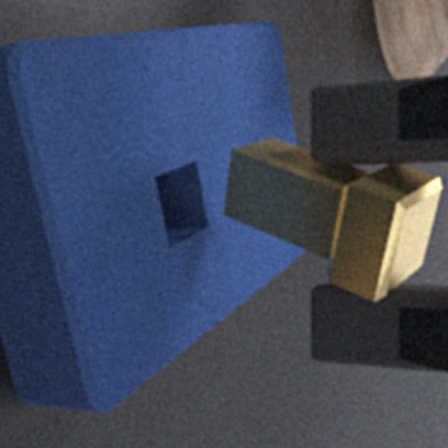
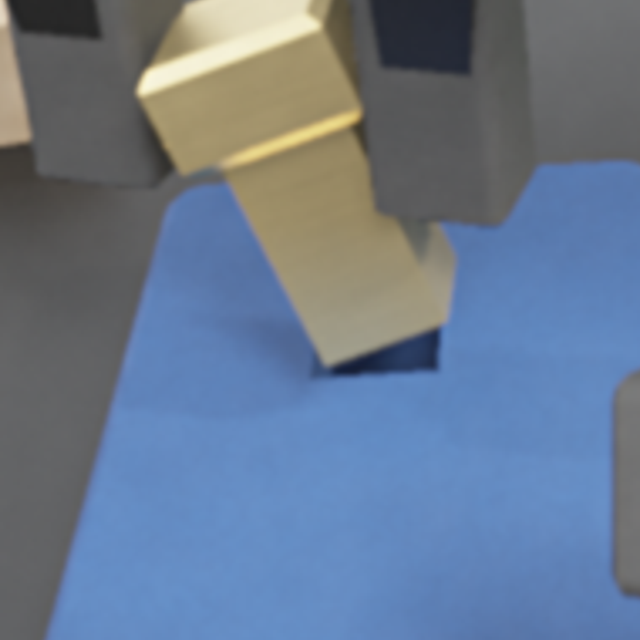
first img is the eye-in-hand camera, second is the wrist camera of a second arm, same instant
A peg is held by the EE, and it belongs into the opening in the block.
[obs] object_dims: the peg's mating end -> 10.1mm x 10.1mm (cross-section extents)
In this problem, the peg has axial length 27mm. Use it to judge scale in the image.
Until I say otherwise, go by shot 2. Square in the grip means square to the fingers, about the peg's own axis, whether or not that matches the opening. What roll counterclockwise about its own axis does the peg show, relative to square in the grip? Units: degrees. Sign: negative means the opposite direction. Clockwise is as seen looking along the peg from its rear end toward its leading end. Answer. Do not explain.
17
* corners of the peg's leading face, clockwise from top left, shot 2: [341, 299], [456, 257], [447, 322], [325, 366]
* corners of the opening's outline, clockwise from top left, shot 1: [154, 176], [196, 160], [208, 226], [169, 248]
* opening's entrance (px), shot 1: [183, 203]
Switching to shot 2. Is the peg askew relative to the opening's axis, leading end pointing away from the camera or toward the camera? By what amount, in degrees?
toward, 10 degrees
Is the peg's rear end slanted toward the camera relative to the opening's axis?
no
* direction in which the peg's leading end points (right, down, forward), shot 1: [-0.87, -0.34, 0.36]
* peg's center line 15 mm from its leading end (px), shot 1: [335, 209]
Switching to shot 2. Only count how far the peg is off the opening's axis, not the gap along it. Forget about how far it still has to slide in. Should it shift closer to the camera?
No
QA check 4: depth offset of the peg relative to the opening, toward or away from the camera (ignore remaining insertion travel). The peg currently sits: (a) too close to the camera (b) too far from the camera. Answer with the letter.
a
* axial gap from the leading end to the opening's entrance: 8 mm
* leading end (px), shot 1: [248, 175]
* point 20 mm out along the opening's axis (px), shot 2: [353, 133]
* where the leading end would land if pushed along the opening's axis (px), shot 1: [204, 177]
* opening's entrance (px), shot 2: [379, 335]
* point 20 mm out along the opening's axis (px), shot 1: [309, 200]
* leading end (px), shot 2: [393, 310]
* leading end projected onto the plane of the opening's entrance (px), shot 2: [402, 385]
